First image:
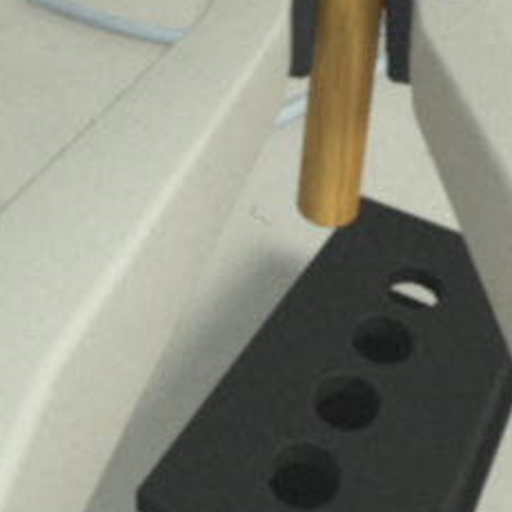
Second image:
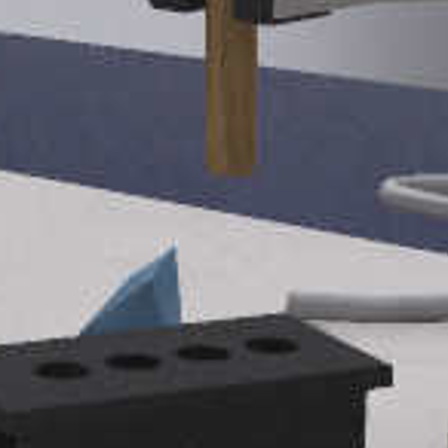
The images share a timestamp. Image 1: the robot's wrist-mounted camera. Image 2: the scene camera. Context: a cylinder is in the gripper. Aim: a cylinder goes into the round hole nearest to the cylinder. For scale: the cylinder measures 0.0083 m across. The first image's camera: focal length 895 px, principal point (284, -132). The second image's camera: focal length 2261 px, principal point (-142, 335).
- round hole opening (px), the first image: (346, 399)
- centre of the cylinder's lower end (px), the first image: (326, 211)
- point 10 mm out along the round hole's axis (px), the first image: (350, 345)
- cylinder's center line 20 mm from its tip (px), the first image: (341, 82)
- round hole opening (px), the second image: (203, 353)
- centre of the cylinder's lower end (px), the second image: (231, 173)
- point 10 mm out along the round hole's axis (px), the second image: (204, 297)
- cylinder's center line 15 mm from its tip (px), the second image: (231, 83)
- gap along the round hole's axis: 32.3 mm
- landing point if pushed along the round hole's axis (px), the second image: (224, 358)
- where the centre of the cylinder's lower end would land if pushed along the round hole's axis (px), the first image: (315, 397)
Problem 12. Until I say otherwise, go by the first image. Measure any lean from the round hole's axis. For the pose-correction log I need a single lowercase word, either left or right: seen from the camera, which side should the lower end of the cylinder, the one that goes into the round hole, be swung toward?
right
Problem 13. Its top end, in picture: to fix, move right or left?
left
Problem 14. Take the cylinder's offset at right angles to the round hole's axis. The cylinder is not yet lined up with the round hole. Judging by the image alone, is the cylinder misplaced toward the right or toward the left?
Toward the left
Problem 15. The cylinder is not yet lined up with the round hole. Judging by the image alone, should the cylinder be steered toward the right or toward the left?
Toward the right
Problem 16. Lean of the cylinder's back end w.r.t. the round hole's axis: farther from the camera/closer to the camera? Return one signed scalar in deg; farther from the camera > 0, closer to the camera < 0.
0
